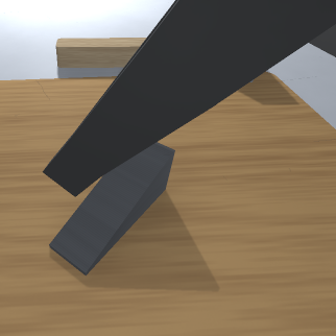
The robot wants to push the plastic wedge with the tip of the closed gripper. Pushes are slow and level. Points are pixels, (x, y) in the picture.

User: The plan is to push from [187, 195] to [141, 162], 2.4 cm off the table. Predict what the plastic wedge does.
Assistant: It slides, and turns counterclockwise by about 25° (seen from above).

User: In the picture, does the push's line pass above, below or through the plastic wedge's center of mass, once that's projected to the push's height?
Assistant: Above it

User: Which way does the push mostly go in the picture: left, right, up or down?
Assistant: left
